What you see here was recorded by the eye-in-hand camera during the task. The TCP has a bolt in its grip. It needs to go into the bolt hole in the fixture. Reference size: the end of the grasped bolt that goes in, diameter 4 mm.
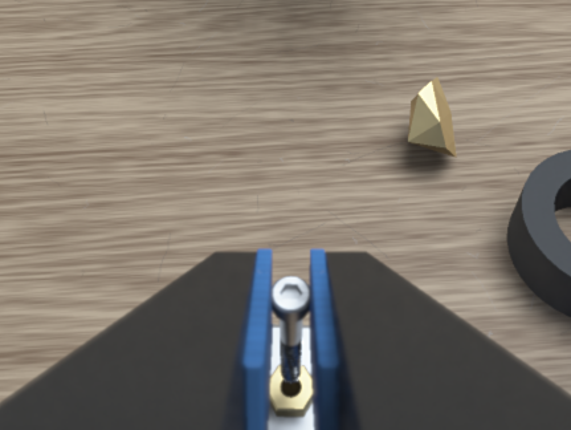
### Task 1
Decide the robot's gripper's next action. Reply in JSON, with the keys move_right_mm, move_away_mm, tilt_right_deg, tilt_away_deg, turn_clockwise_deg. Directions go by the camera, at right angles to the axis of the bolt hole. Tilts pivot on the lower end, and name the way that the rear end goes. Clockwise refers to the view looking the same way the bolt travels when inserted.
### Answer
{"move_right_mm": 0.0, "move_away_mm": -0.1, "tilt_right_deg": 0, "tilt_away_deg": 0, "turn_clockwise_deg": 0}
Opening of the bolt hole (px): (290, 386)
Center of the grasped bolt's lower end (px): (290, 372)
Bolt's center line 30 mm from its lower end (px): (290, 299)
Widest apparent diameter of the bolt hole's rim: 22 px
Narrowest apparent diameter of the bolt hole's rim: 22 px
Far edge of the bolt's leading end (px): (290, 362)
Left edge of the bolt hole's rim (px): (279, 386)
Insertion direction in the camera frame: [0.00, 0.63, 0.78]
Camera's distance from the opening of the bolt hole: 14.9 cm
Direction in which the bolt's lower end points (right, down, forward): [0.00, 0.63, 0.78]
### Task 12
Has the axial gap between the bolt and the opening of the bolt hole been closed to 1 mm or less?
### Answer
No
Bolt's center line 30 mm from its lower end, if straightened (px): (290, 299)
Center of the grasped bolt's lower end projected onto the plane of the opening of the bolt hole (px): (290, 386)
